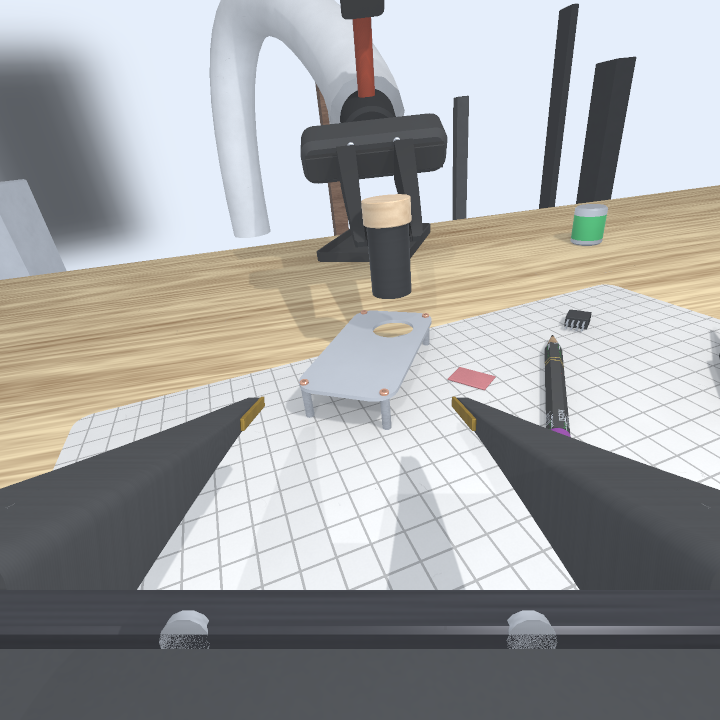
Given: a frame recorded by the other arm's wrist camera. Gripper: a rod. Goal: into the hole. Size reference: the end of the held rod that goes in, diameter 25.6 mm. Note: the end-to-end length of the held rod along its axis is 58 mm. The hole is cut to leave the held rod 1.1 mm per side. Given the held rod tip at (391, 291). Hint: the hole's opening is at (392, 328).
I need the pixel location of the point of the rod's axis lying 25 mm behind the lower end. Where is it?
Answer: (389, 254)
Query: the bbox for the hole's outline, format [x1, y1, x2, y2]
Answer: [372, 319, 413, 337]
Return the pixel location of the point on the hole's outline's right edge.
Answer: (413, 326)
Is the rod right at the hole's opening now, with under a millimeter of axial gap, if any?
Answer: no
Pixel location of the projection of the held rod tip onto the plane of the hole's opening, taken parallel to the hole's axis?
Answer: (394, 327)
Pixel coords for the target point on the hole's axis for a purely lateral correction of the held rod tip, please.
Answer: (390, 292)
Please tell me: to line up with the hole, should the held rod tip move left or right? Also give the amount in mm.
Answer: 0.9 mm left
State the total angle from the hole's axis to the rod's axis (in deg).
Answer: 0
